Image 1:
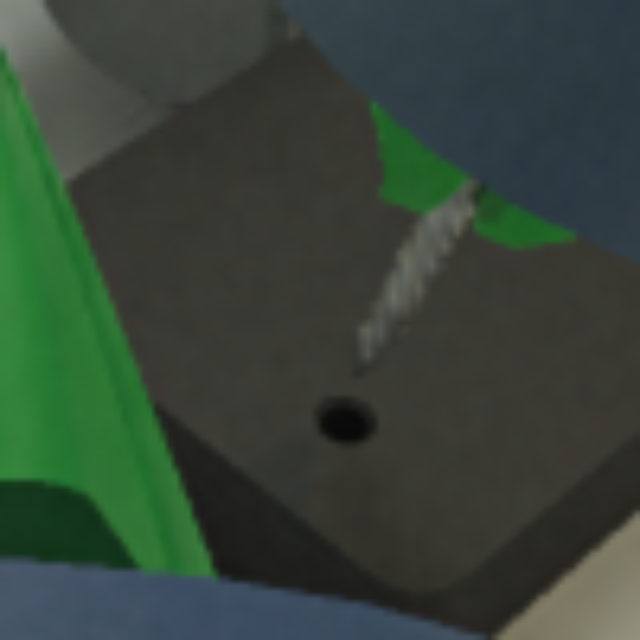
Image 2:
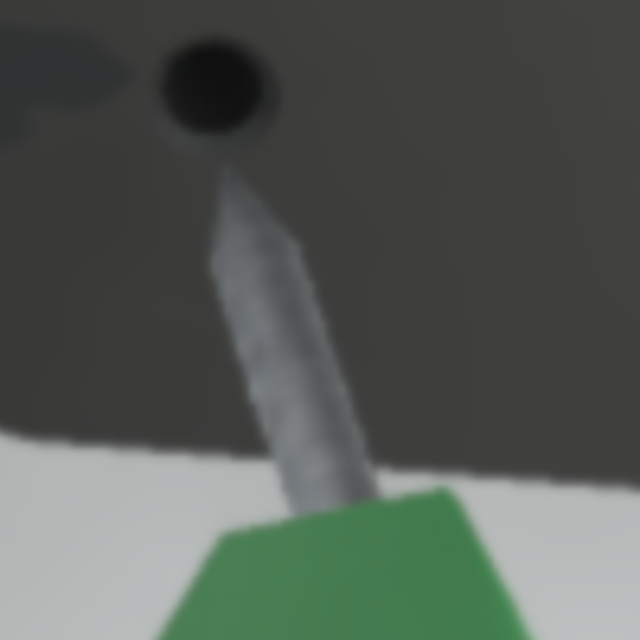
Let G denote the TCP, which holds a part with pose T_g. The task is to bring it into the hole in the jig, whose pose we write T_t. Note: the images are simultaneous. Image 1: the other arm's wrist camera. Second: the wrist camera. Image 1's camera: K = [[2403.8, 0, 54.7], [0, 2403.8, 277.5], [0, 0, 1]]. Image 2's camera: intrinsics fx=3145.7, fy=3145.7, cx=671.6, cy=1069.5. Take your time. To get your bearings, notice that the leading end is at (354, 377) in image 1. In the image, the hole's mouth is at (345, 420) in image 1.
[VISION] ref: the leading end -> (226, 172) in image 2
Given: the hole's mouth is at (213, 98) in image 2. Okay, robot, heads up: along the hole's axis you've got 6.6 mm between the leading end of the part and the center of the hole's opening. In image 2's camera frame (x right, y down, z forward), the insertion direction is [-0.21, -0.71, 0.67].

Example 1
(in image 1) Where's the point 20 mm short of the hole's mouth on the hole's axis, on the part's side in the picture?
(374, 280)

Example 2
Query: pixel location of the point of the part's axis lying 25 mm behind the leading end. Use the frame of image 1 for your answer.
(451, 203)

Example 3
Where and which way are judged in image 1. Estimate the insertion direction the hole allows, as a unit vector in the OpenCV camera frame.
[-0.05, 0.69, 0.72]

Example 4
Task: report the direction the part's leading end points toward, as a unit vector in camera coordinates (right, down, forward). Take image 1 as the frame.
[-0.26, 0.65, 0.71]

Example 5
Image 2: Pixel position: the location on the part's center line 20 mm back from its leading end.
(327, 479)

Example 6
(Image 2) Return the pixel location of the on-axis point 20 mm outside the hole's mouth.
(264, 328)

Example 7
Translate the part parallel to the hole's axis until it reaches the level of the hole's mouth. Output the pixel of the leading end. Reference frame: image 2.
(210, 101)

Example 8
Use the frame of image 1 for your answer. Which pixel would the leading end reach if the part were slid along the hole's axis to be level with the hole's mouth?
(345, 422)

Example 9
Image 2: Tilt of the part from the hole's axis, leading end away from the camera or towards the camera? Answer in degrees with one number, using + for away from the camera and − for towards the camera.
-11

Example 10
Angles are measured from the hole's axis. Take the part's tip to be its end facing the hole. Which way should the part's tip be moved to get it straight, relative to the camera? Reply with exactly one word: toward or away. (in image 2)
away

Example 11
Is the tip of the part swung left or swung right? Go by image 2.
It's swung left.

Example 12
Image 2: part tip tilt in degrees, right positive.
-4
